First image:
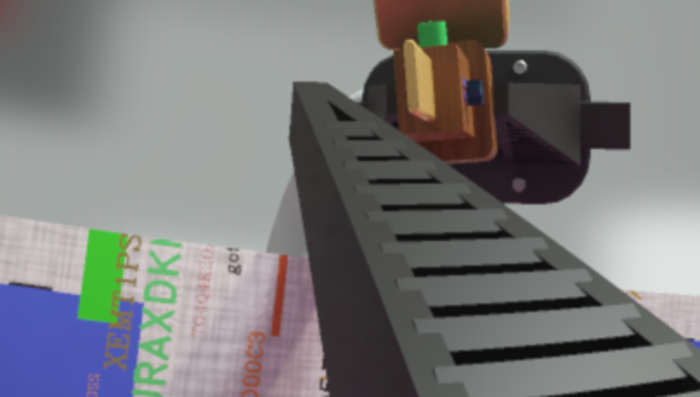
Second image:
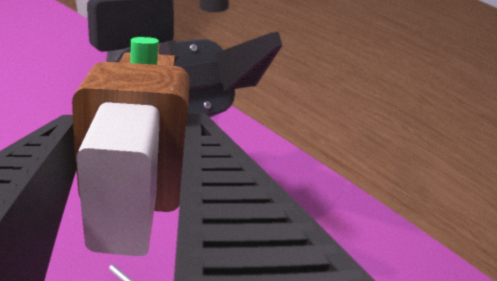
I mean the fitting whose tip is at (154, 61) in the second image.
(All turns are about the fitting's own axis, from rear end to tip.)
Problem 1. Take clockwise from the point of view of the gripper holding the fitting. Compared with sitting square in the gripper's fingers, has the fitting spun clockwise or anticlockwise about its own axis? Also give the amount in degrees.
clockwise, 5 deg

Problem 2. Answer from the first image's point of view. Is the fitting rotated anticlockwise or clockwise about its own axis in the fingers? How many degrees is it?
anticlockwise, 5 deg

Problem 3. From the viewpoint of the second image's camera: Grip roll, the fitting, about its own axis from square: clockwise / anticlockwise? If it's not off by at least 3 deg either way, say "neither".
clockwise
